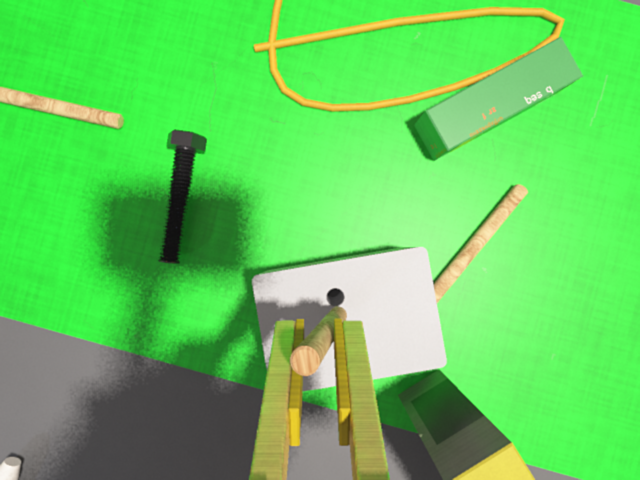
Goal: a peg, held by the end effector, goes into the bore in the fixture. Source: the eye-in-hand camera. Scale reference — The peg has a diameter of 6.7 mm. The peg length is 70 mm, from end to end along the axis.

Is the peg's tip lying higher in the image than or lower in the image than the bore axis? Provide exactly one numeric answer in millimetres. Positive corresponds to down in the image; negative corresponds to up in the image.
6.3

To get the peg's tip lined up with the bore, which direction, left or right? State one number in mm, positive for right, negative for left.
-1.0
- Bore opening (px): (335, 297)
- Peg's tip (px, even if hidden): (338, 315)
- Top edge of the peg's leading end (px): (338, 307)
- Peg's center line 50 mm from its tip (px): (318, 342)
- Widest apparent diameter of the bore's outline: 18 px
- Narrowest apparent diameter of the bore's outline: 18 px
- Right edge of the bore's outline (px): (344, 297)
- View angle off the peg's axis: 11°

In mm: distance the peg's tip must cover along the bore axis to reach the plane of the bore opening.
Hard to tell when looking along the axis: probably 0 to 18 mm. A side view would help.
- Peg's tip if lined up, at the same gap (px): (335, 298)
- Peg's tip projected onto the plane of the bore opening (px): (338, 313)
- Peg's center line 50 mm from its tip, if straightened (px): (346, 343)
